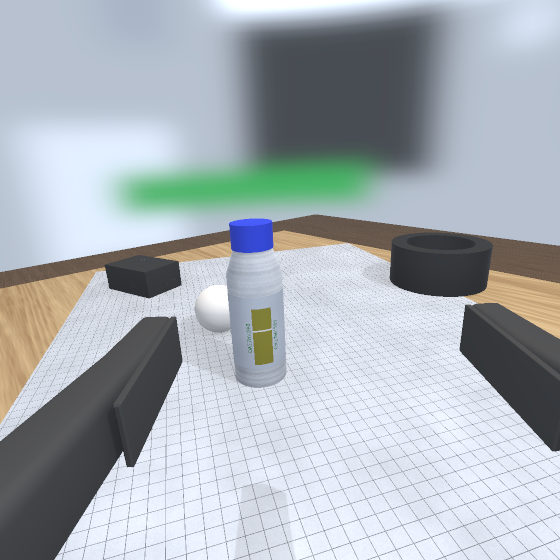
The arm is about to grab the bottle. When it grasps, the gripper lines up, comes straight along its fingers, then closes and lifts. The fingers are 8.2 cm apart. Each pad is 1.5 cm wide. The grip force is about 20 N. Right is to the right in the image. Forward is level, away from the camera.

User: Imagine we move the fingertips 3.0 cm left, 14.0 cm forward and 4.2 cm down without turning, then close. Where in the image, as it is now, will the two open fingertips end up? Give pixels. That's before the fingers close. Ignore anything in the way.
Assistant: (196, 299) and (315, 294)

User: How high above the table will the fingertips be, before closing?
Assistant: 6.2 cm

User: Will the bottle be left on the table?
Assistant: No.

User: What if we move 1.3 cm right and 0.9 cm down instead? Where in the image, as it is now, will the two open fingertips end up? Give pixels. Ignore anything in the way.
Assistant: (226, 363) and (502, 352)

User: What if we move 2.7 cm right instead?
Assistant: (271, 334) and (554, 323)

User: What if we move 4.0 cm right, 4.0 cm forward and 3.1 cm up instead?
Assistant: (305, 208) and (529, 198)

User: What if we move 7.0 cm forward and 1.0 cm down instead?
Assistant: (219, 289) and (391, 282)

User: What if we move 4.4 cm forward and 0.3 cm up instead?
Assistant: (206, 280) and (411, 271)

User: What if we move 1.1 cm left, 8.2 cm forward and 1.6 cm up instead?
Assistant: (195, 230) and (363, 223)

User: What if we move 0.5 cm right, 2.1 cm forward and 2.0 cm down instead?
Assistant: (215, 359) and (442, 350)
